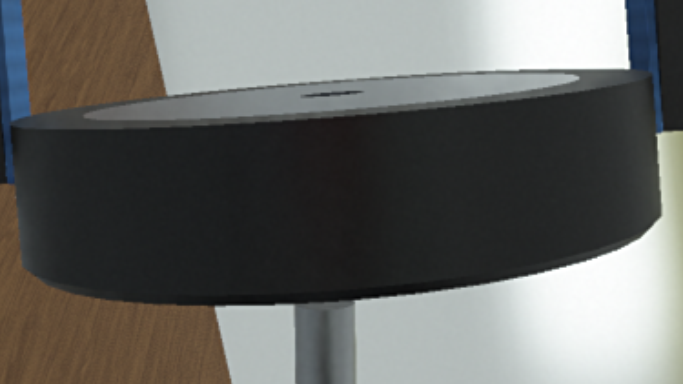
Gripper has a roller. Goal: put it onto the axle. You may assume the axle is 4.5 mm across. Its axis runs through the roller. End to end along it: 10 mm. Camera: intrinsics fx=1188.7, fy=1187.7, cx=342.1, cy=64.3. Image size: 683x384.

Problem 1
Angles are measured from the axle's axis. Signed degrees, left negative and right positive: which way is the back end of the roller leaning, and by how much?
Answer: -4°
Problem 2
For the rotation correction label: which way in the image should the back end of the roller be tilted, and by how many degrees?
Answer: Right, 4°
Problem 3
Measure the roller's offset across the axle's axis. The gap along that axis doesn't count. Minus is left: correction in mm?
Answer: -1 mm
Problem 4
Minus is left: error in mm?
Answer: 1 mm
